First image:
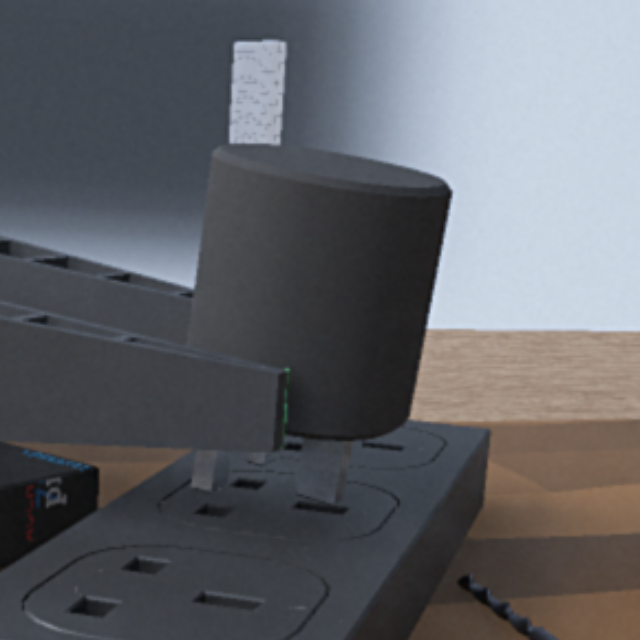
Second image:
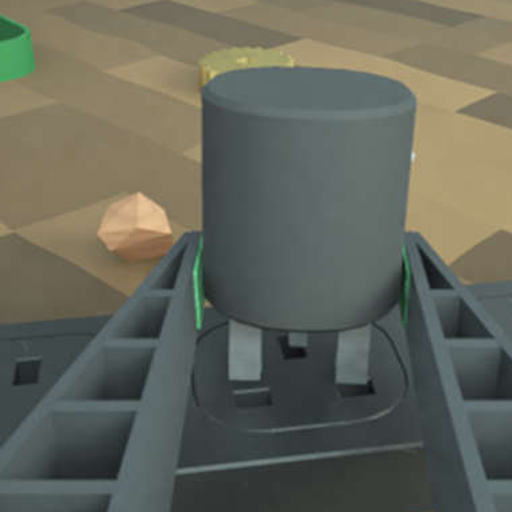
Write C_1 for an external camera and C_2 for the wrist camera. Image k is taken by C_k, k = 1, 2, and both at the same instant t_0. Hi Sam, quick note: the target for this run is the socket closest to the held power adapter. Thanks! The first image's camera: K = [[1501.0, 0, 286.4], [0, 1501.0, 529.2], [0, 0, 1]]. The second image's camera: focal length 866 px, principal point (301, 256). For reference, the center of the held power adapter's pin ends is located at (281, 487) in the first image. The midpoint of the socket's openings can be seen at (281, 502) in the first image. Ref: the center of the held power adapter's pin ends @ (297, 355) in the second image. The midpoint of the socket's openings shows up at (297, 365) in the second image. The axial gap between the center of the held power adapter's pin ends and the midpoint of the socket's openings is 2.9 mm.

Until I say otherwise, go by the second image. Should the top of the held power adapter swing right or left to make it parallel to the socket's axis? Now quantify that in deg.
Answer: Left, 2°
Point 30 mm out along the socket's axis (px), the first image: (292, 342)
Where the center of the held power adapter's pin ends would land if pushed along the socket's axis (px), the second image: (297, 366)

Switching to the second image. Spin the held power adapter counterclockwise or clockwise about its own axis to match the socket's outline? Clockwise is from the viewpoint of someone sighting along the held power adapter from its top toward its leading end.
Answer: Counterclockwise

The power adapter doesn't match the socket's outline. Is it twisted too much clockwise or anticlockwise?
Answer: clockwise
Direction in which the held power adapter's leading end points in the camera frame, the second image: [-0.04, 0.92, 0.39]
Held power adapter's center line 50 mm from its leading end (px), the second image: (307, 133)

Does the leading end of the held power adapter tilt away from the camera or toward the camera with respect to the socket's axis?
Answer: Toward

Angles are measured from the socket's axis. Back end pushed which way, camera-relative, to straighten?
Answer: Toward the camera.
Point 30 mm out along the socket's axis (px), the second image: (297, 247)
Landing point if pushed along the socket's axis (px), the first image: (280, 502)
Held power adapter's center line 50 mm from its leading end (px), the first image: (325, 217)
